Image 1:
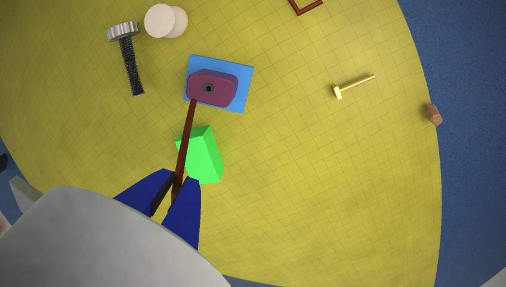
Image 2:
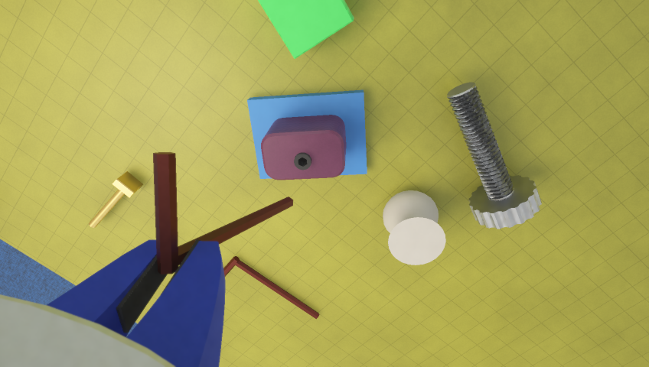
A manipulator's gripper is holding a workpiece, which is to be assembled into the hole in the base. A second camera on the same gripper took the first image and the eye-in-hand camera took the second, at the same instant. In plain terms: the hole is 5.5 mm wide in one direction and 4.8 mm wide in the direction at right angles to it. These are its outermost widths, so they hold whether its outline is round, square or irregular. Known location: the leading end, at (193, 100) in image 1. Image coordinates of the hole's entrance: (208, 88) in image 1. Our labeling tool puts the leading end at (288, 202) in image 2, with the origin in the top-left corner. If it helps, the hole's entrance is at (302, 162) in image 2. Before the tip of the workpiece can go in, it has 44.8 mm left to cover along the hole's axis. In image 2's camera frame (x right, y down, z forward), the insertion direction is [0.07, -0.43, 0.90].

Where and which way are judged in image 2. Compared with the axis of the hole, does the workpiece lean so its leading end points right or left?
Right

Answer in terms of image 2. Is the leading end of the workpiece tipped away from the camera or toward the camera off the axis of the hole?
Away

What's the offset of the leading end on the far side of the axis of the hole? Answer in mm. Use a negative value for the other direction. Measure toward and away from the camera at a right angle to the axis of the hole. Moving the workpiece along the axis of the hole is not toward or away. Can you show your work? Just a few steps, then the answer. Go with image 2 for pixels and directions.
Image 2: leading end at (288, 202), hole at (302, 162)
Image 1: leading end at (193, 100), hole at (208, 88)
Let g be the gap along the axis, d the offset away from image 2's camera, and s the offset to the right in image 2
s ≈ -0.4 mm
In image 2 it looks 18.6 mm out along the axis: 0.4 g + 0.92 d = 18.6
In image 1 it looks 13.9 mm out along the axis: 0.33 g - 0.9 d + 0.29 s = 13.9
Solving: g = 44.7 mm, d = 0.8 mm
Answer: 0.8
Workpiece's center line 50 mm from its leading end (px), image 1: (183, 150)
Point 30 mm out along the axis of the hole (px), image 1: (198, 96)
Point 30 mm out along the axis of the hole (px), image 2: (294, 185)
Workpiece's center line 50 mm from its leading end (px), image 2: (227, 231)
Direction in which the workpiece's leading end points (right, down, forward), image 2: [0.31, -0.15, 0.94]
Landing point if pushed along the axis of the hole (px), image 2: (301, 163)
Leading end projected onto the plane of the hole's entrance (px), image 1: (209, 88)

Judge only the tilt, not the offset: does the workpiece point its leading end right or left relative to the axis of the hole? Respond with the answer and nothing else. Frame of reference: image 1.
Left

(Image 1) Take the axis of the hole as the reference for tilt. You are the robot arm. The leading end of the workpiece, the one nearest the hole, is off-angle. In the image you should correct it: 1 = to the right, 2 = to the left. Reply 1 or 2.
1

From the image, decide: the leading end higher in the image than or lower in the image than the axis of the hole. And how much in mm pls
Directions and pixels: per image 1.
Higher, 0.5 mm
